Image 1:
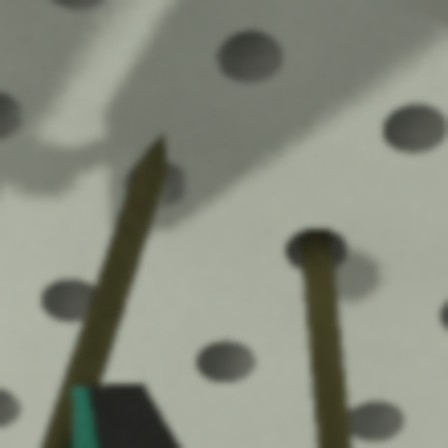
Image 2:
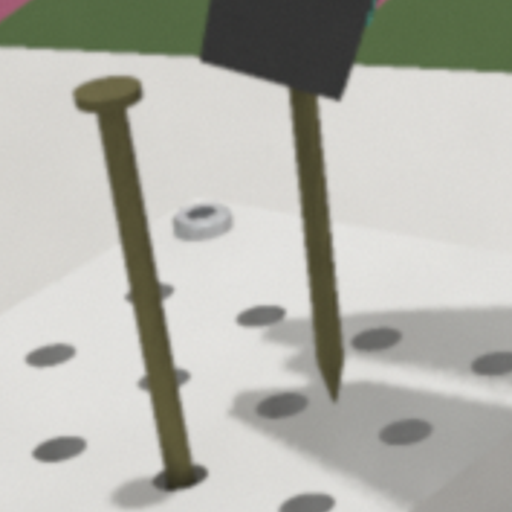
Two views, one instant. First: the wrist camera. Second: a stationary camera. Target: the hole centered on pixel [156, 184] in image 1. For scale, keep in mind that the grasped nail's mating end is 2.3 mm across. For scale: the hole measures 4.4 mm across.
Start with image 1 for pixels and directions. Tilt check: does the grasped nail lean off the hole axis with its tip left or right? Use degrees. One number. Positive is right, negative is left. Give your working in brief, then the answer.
Tip at [162, 136]
20 mm back along its center line: [93, 347]
If it were straight, that would be at [165, 355]
The difference has a component of 72.5 px left
At about 16.71 px/mm, that's 72.5 / 16.71 = 4.3 mm
Its back end leans asin(4.3 / 20) = 12° that way, so its tip points right
Answer: 12

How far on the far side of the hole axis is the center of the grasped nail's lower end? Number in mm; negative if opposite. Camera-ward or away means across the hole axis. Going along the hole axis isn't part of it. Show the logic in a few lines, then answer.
Image 1: tip at [162, 136], hole at [156, 184]
Image 2: tip at [334, 402], hole at [282, 405]
Let g be the gap along the axis, d the offset away from image 1's camera, and s the offset to the right in image 1
s ≈ 0.4 mm
In image 1 it looks -3.2 mm out along the axis: 0.67 g + 0.74 d = -3.2
In image 2 it looks 4.2 mm across the axis (right is positive): -0.97 d - 0.24 s = 4.2
Solving: g = 0.1 mm, d = -4.4 mm
Answer: -4.4
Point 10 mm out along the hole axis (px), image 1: [157, 288]
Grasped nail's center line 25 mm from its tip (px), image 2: [304, 103]
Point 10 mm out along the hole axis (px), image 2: [263, 296]
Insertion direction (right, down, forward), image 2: [0.05, 0.91, 0.41]
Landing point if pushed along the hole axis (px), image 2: [335, 404]
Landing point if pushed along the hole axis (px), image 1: [162, 134]

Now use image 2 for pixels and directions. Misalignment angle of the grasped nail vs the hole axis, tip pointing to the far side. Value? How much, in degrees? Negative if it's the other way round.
-12

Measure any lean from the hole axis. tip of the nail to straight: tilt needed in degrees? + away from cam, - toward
+12°
